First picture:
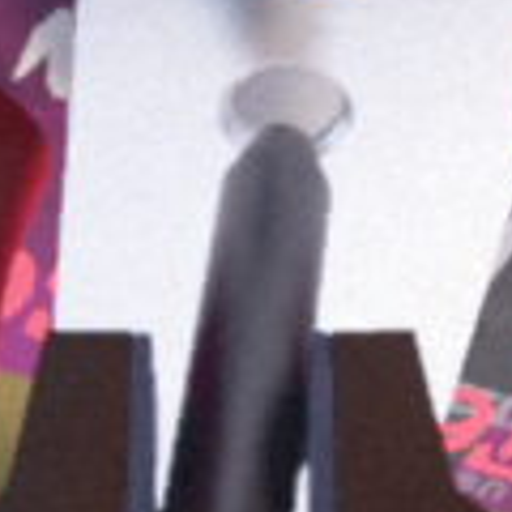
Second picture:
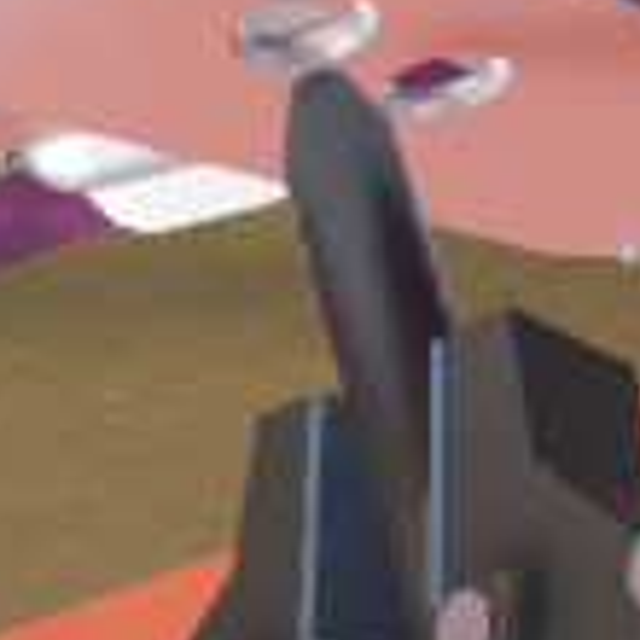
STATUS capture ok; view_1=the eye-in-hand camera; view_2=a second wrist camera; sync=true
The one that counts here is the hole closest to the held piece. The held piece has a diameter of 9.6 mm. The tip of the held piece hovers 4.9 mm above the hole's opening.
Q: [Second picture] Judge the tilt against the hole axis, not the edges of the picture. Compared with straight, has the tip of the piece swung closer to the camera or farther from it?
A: farther
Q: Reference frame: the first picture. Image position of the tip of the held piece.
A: (283, 146)
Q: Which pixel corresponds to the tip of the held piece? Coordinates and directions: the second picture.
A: (321, 85)
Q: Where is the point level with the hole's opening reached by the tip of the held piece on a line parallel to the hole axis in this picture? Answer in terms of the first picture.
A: (283, 110)
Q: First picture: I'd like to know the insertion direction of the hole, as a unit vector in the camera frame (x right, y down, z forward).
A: [0.00, -0.67, 0.74]
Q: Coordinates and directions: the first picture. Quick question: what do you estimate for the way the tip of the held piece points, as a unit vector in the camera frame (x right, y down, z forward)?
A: [0.09, -0.67, 0.73]
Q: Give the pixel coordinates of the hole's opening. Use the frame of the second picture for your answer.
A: (303, 32)
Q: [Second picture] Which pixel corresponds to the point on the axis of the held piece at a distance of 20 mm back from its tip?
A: (385, 308)
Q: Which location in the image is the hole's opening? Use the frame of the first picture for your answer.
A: (285, 114)
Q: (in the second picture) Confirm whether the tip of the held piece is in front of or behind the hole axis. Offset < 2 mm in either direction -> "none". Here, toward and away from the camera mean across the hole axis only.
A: none
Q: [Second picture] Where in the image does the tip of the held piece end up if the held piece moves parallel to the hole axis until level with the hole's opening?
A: (309, 32)
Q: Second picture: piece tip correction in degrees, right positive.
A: 3.4
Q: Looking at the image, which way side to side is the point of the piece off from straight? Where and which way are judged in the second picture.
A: Left
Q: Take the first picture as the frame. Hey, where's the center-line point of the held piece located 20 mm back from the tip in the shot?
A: (257, 317)
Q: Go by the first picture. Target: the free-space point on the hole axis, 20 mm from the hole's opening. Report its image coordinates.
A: (283, 276)
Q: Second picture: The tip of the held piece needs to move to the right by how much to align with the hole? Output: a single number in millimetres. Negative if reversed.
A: -0.5
